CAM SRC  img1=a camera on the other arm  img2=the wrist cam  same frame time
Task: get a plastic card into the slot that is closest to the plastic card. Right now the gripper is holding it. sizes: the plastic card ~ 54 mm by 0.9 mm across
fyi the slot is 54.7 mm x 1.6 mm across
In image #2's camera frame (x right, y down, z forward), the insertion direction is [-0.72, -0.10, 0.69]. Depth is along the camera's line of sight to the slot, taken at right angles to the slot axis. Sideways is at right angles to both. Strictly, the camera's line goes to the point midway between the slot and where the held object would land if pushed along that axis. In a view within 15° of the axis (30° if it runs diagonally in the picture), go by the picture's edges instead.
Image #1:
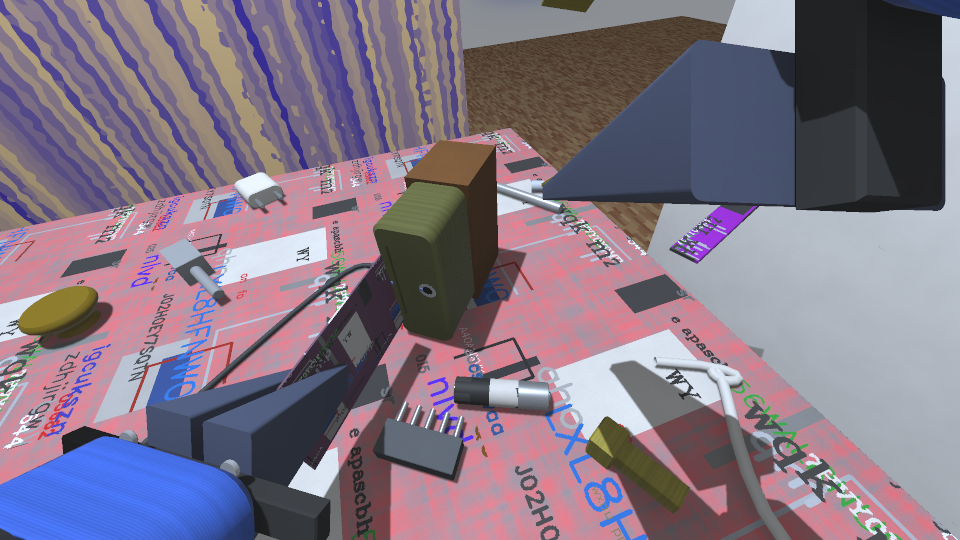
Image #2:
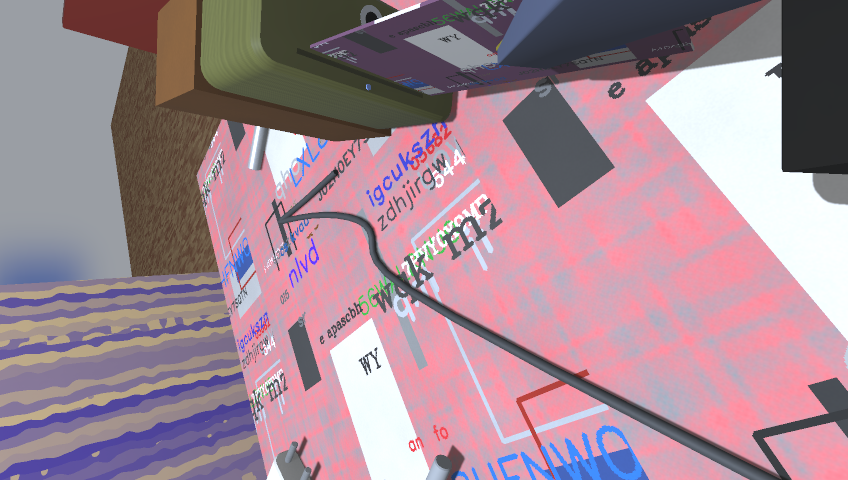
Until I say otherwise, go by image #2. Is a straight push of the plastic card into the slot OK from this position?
Yes. It's lined up and straight, so slide it straight in.
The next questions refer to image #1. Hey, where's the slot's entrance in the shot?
(397, 283)
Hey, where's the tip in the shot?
(393, 290)
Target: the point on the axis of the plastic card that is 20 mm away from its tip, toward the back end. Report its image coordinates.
(374, 318)
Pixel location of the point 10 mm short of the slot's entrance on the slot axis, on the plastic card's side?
(388, 296)
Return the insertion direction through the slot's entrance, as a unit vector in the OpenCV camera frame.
[0.34, -0.66, 0.67]
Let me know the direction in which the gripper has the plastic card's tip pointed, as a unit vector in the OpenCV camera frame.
[0.34, -0.68, 0.65]
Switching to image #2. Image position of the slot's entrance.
(368, 76)
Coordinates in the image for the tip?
(379, 74)
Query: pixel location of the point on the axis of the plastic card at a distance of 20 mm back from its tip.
(423, 63)
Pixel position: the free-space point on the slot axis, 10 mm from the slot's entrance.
(388, 71)
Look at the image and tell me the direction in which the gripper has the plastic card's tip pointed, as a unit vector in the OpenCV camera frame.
[-0.74, -0.10, 0.66]
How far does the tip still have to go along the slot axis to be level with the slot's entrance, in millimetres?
5.2 mm
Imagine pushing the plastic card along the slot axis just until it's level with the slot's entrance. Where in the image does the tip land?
(369, 76)
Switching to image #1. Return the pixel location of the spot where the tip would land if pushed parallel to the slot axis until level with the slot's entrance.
(397, 284)
